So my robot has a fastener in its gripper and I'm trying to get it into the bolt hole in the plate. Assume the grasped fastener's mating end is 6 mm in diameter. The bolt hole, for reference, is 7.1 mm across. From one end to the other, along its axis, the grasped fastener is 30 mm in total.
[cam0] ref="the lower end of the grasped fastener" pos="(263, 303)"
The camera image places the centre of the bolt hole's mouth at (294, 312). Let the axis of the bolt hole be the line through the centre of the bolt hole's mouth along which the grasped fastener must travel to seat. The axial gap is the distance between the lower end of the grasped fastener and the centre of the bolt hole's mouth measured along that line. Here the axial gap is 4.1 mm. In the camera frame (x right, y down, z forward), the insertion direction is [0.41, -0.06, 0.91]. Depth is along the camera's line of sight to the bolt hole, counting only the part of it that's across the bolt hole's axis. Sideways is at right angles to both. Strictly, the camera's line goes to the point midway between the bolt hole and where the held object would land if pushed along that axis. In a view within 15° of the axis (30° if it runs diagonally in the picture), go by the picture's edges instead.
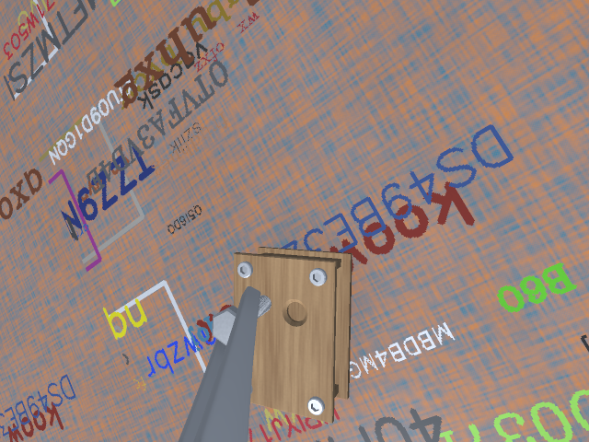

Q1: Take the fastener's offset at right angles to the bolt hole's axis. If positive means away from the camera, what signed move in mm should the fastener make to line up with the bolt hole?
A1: -6.6 mm
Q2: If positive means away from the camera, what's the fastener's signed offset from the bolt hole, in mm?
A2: +6.6 mm
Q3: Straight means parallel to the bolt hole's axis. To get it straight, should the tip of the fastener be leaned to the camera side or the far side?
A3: Lean it 8° to the camera side.
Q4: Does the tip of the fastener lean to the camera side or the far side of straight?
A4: It leans to the far side, by 8°.
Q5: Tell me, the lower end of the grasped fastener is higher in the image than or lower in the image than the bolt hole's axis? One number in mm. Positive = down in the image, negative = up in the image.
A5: -8.1
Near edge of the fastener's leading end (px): (270, 299)
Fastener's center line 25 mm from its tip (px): (234, 323)
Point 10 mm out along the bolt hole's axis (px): (282, 321)
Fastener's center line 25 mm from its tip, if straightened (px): (222, 324)
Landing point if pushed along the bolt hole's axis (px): (269, 300)
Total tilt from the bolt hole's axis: 9 degrees
